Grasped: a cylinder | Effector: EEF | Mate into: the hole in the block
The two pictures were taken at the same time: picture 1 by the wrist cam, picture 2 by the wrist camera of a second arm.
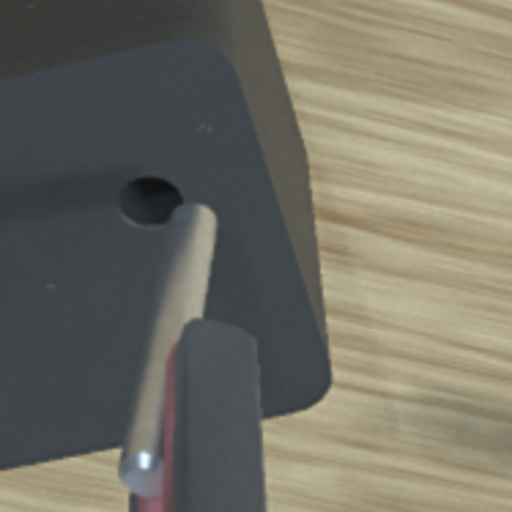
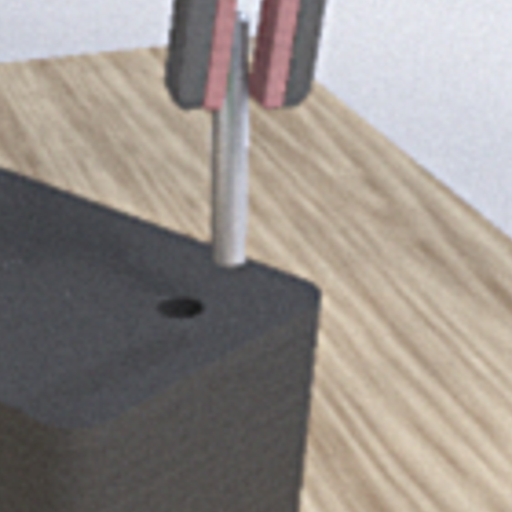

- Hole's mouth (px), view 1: [149, 203]
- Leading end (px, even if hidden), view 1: [194, 217]
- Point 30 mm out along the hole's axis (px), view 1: [137, 461]
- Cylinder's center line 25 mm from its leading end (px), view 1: [153, 435]
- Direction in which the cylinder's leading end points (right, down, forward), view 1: [0.12, -0.49, 0.86]
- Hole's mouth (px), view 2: [179, 306]
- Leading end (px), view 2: [227, 264]
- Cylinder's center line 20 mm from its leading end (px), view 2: [230, 96]
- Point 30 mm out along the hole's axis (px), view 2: [190, 68]
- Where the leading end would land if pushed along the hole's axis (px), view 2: [224, 313]
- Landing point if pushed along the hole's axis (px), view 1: [194, 171]
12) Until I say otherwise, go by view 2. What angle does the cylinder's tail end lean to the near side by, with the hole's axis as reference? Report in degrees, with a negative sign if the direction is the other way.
-6.2
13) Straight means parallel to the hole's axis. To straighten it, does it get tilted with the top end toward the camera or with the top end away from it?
Top toward
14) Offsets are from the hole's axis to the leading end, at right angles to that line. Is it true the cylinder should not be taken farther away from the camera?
No
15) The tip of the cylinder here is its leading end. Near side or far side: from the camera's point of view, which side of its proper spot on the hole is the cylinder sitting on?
Near side
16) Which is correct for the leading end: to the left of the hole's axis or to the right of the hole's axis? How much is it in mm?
Right, 5.4 mm
